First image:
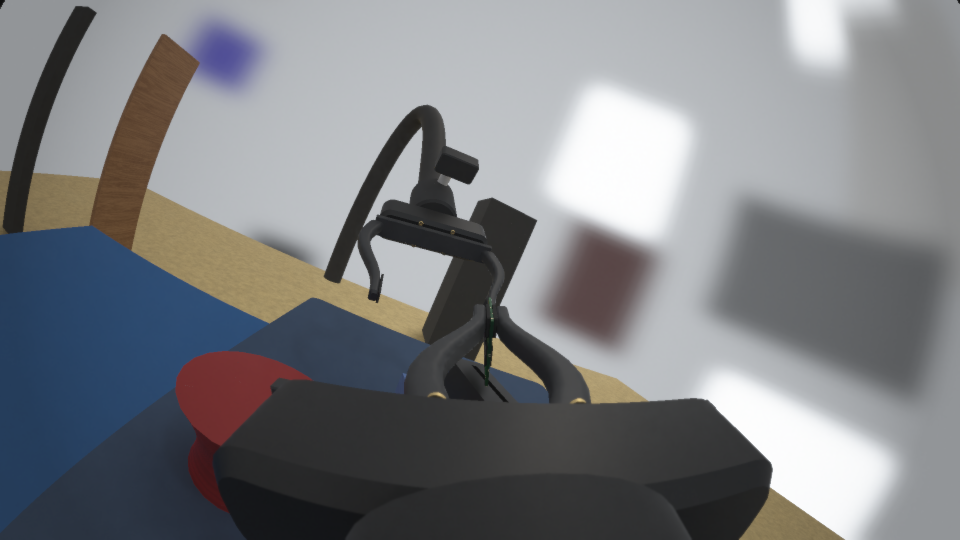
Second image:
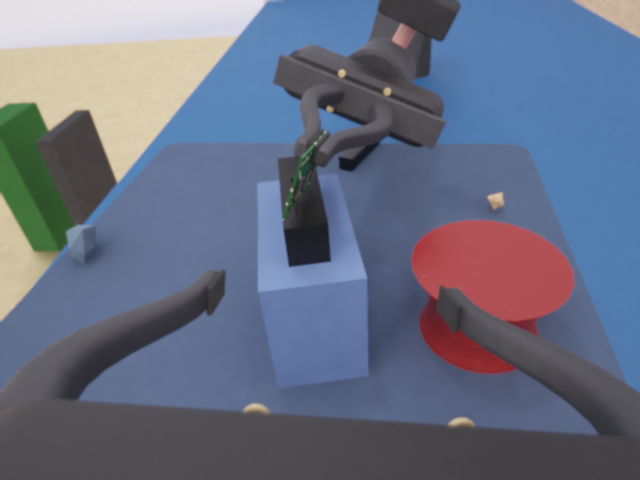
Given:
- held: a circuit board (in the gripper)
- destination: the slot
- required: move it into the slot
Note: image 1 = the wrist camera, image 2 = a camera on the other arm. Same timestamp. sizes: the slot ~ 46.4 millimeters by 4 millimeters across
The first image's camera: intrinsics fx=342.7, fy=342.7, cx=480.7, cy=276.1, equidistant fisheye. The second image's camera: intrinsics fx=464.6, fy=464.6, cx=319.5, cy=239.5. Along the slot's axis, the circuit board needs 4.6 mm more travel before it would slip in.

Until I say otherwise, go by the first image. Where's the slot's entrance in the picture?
(490, 384)
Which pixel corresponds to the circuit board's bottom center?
(485, 367)
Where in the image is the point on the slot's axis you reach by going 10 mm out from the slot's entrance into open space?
(497, 368)
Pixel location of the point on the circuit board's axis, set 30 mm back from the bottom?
(490, 318)
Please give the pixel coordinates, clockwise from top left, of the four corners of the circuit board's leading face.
(483, 352), (486, 352), (487, 386), (484, 386)
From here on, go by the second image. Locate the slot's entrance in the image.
(296, 197)
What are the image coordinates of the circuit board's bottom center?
(296, 202)
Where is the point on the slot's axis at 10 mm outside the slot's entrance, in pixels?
(295, 182)
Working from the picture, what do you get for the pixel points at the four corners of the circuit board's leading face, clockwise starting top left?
(307, 186), (309, 187), (284, 220), (281, 219)
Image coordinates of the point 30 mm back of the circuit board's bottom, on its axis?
(312, 154)
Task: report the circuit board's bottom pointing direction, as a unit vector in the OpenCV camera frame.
[-0.29, 0.78, 0.56]
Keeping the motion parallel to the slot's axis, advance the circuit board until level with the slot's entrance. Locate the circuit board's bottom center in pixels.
(297, 208)
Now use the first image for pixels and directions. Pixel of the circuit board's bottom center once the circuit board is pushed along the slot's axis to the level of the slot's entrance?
(482, 374)
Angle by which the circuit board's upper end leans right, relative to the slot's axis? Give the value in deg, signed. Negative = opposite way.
-17.5
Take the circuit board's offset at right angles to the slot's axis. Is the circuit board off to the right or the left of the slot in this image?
The left
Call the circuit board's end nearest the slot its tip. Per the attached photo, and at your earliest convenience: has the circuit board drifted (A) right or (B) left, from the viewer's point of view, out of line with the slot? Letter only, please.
B
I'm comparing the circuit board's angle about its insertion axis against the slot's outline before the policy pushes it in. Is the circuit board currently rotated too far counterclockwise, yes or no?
No.
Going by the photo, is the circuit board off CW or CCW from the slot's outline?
It's off 23.5° CW.
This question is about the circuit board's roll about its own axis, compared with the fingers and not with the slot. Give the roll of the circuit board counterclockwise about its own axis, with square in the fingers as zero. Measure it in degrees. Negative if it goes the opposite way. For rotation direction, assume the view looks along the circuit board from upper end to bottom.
0.0
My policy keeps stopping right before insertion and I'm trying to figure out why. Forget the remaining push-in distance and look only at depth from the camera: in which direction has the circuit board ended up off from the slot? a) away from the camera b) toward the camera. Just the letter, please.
a
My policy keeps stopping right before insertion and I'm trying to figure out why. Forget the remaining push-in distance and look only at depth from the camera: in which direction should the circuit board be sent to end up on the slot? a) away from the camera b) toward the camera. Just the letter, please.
b
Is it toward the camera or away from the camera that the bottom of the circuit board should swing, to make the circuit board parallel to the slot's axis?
toward
